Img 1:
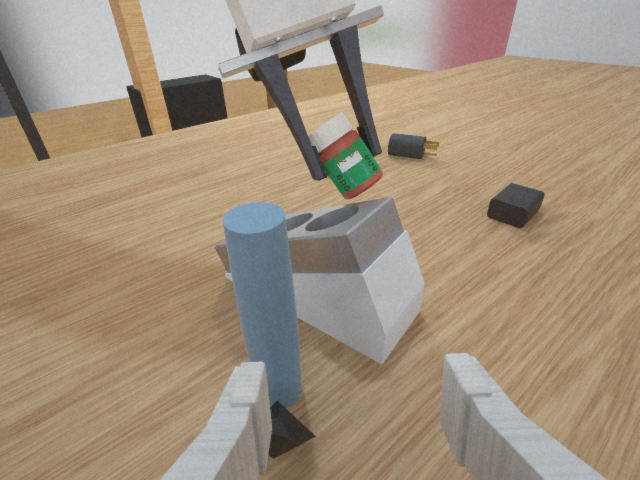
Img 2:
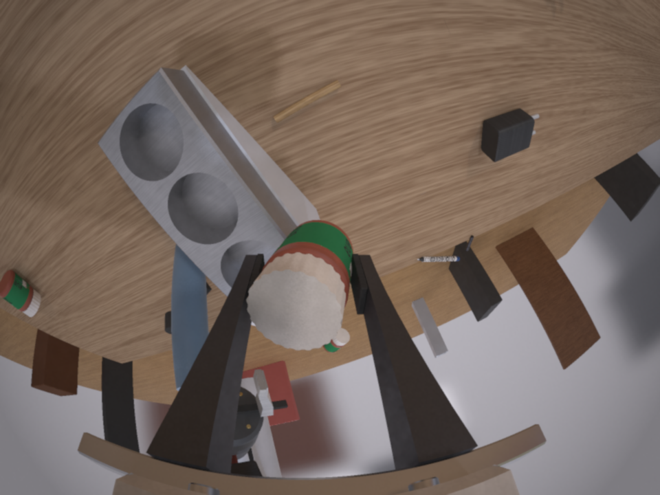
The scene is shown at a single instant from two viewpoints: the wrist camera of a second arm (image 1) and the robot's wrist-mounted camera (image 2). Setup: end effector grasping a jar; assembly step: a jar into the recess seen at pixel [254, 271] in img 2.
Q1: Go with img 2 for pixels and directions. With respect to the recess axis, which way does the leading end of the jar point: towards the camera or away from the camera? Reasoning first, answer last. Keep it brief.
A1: If it were straight, the jar would be seen about 32° from end-on
It's seen about 24° from end-on
Its tail end leans 32 - 24 = 8° towards the camera, so its leading end points away from the camera
=> away

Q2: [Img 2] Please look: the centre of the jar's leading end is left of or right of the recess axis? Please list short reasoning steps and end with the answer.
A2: Leading end at (319, 251), recess at (254, 271)
Gap along the axis ≈ 5.3 mm
Pushed straight in, it lands at (319, 245)
Its miss has a component of 61.2 px right
Scale that way ≈ 2.07 px/mm
Offset = 61.2 / 2.07 = 29.6 mm
=> right

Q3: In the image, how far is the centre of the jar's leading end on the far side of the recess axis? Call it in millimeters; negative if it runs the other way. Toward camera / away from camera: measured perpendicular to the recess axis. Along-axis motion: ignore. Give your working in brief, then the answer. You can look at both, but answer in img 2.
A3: Img 2: leading end at (319, 251), recess at (254, 271)
Img 1: leading end at (365, 187), recess at (331, 218)
Let g be the gap along the axis, d the offset away from img 2's camera, and s the offset to the right in img 2
s ≈ 29.5 mm
In img 2 it looks -16.2 mm out along the axis: 0.61 g + 0.78 d - 0.14 s = -16.2
In img 1 it looks 10.7 mm out along the axis: 0.97 g - 0.25 d + 0.02 s = 10.7
Solving: g = 5.4 mm, d = -19.7 mm
=> -19.7

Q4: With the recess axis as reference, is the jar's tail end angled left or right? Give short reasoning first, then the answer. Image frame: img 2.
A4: Leading end at (319, 251)
30 mm back along its center line: (305, 284)
If it were straight, that would be at (322, 295)
The difference has a component of 18.9 px left
At about 2.81 px/mm, that's 18.9 / 2.81 = 6.7 mm
Its tail end leans asin(6.7 / 30) = 13° that way, so its leading end points right
=> left

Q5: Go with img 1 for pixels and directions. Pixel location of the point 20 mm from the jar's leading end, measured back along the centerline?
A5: (348, 162)

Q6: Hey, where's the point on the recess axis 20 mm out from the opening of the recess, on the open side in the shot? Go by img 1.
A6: (320, 188)

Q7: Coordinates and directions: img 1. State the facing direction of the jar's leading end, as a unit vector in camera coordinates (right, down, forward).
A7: [0.57, 0.80, 0.17]

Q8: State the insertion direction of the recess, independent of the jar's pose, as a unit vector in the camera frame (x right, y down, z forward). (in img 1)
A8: [0.36, 0.89, 0.29]

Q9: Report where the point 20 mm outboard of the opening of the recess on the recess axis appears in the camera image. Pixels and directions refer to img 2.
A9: (247, 297)

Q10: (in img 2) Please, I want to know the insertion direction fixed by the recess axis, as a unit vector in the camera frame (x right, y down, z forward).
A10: [-0.07, -0.51, 0.85]

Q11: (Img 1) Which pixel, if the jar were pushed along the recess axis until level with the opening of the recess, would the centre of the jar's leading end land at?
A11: (367, 195)

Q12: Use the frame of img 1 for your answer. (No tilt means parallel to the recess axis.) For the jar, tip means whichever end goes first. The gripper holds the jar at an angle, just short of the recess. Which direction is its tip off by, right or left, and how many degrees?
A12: Right, 14 degrees
